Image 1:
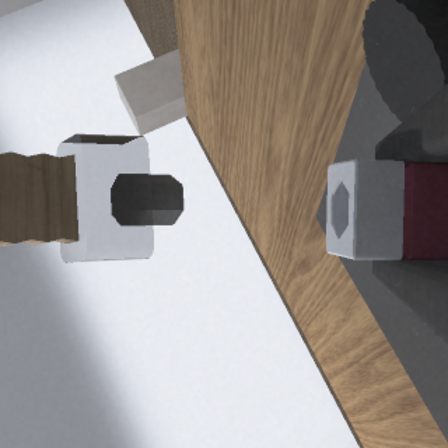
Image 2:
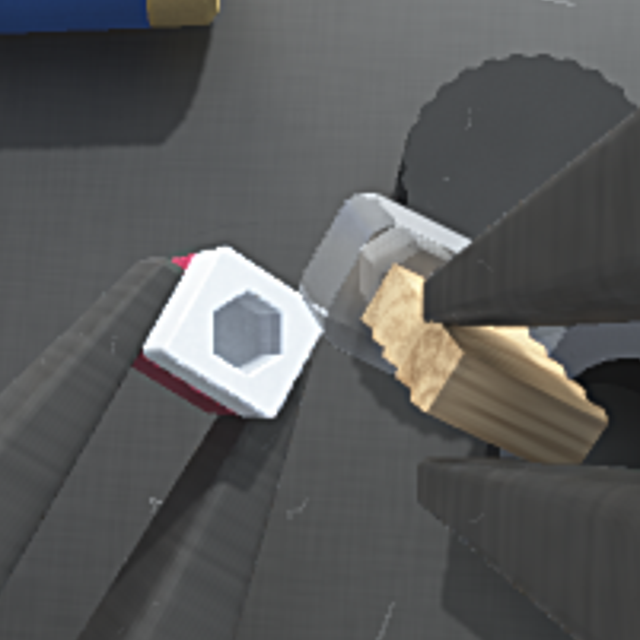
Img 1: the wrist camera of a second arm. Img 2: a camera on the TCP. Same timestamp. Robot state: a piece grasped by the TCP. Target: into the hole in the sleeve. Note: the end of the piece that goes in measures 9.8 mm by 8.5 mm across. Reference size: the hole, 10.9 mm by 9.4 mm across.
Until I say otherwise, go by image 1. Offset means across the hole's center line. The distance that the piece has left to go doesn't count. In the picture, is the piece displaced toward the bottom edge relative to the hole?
No

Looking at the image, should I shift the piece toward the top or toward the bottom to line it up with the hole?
Shift it toward the bottom of the image.

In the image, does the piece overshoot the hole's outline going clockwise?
No.

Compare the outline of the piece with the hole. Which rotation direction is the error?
Counterclockwise

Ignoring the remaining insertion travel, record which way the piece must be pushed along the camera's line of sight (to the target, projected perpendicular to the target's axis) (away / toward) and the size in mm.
Toward, 8.4 mm

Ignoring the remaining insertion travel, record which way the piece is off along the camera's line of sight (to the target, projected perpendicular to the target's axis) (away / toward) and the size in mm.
Away, 8.4 mm

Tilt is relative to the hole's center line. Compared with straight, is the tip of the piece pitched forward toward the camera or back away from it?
The tip is pitched back away from the camera.

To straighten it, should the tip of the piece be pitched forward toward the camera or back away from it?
The tip should be pitched forward toward the camera.

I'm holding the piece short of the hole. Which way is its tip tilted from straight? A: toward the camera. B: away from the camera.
B
